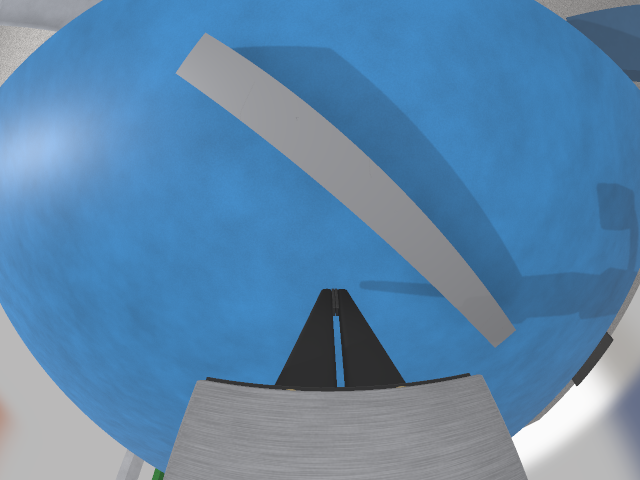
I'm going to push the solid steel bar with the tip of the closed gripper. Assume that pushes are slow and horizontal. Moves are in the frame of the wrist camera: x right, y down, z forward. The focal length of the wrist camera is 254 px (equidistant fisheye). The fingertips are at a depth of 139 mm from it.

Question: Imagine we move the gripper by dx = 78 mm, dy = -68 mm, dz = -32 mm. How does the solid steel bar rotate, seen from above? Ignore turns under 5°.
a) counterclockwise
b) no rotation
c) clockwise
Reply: a

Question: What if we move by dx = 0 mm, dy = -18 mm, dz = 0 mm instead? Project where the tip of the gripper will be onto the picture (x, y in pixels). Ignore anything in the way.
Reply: (334, 259)

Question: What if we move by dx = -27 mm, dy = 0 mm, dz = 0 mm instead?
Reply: (286, 292)
